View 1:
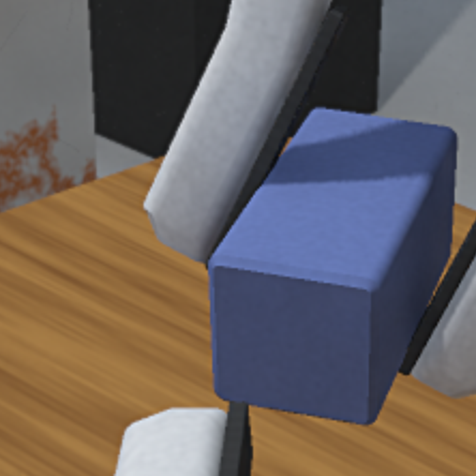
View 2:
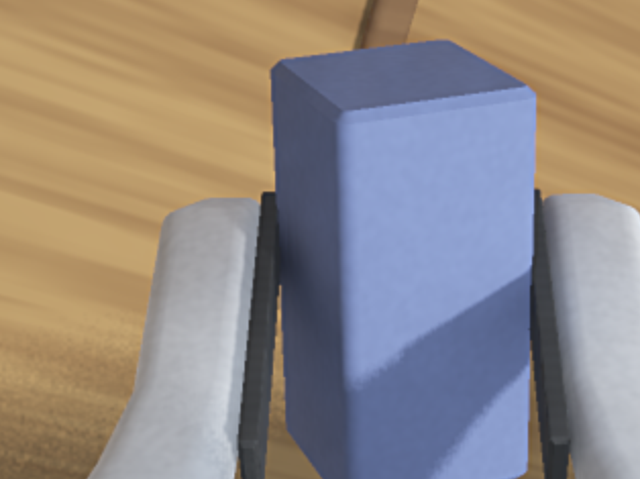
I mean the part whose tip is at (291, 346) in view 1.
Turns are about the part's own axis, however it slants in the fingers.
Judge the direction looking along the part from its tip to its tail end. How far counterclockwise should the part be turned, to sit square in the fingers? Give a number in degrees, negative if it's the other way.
-23
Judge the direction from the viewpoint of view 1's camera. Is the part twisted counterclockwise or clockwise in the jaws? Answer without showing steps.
Counterclockwise
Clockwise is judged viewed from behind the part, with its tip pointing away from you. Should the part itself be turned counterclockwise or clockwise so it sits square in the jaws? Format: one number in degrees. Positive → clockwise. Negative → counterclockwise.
-23
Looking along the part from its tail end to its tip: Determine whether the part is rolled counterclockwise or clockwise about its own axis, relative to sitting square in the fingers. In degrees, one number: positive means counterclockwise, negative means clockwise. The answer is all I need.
-23
